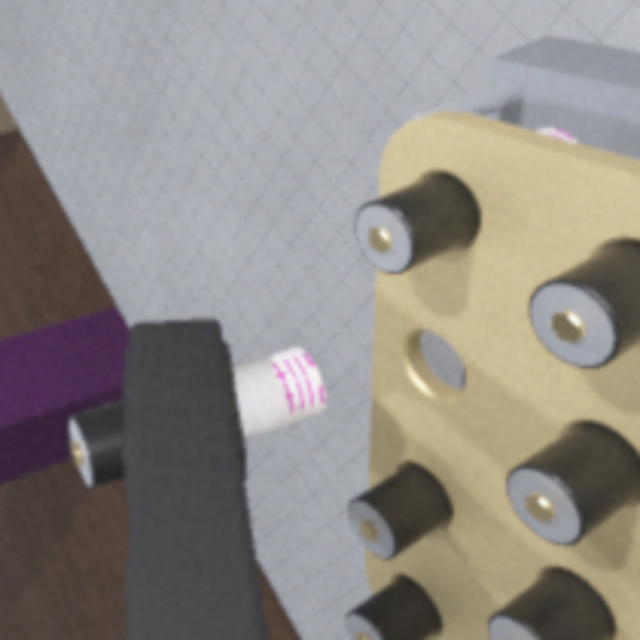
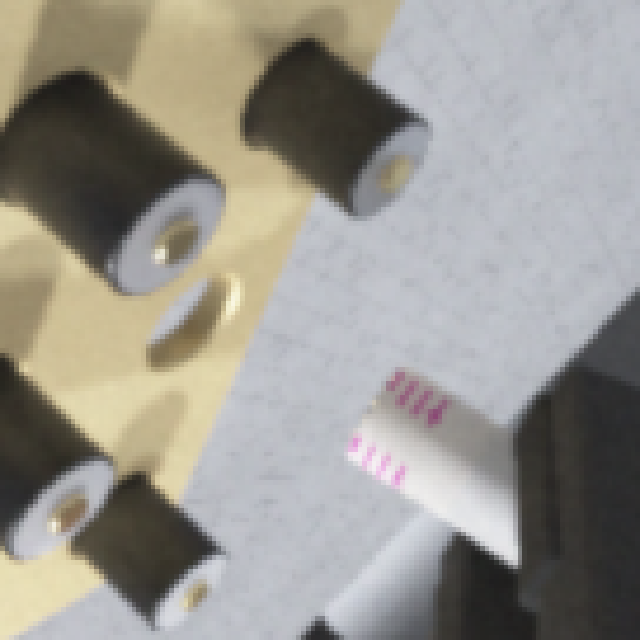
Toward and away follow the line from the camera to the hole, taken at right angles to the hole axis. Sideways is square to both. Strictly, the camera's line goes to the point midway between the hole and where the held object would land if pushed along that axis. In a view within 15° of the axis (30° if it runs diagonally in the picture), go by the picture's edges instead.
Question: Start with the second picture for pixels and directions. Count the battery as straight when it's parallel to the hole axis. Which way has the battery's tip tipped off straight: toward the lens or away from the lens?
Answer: Toward the lens, by 10°.
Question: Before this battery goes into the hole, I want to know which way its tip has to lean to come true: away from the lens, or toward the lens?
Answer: Away from the lens
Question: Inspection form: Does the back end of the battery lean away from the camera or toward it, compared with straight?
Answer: The back end leans 10° away from the camera.
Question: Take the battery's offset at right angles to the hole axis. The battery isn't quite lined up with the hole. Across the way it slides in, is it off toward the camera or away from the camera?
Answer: away
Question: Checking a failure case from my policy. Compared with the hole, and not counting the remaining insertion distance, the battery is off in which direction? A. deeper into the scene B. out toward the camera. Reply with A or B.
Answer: A
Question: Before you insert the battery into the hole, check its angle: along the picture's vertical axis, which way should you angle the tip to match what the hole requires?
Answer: Up
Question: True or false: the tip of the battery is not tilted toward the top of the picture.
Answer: True
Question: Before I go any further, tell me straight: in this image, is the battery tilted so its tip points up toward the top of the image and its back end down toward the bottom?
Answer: No
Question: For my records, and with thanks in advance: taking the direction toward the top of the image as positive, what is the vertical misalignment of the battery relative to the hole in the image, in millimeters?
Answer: +7.2 mm
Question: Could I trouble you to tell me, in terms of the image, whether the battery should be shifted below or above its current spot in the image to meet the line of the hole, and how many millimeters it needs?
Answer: Below, 7.2 mm
